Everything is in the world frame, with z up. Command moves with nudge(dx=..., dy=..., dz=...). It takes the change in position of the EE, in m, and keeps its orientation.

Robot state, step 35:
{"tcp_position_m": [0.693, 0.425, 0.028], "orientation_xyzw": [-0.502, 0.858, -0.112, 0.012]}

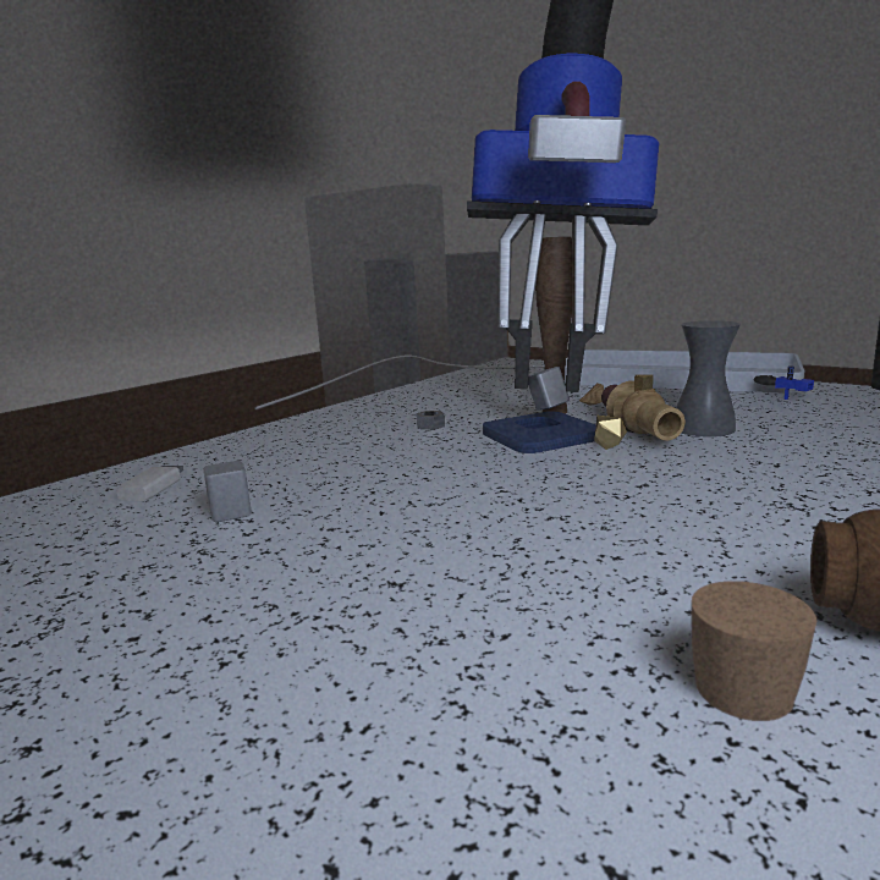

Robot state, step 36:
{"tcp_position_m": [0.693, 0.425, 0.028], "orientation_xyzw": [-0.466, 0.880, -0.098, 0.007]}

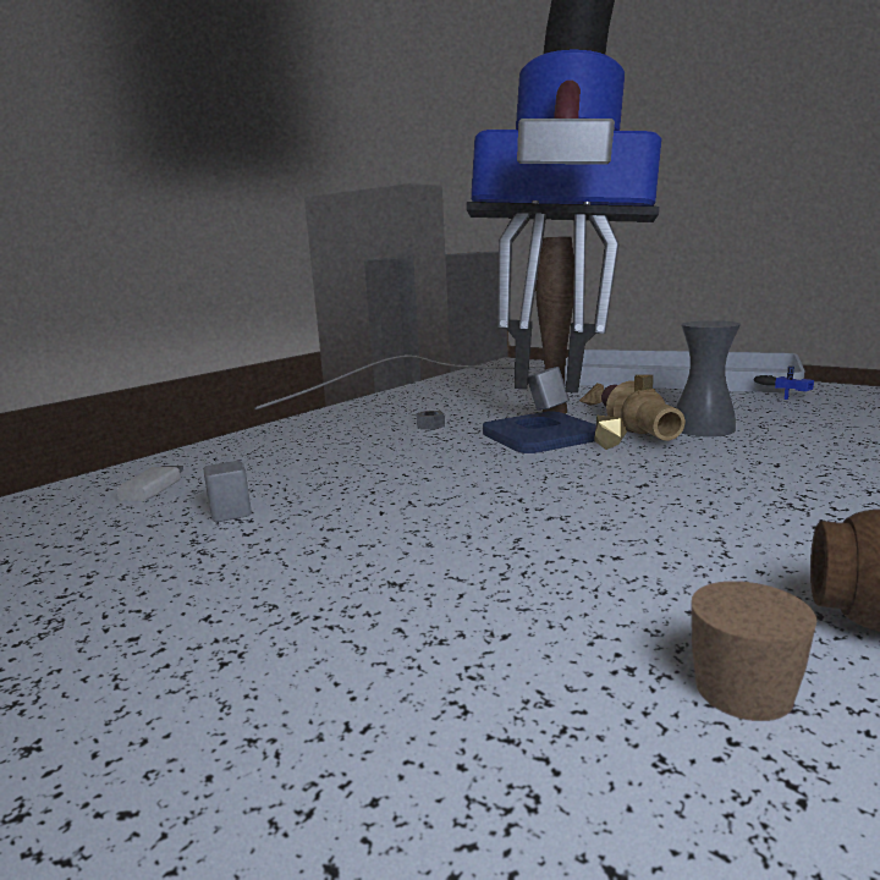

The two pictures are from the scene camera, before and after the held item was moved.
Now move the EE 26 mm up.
nudge(dx=0.000, dy=0.000, dz=0.026)
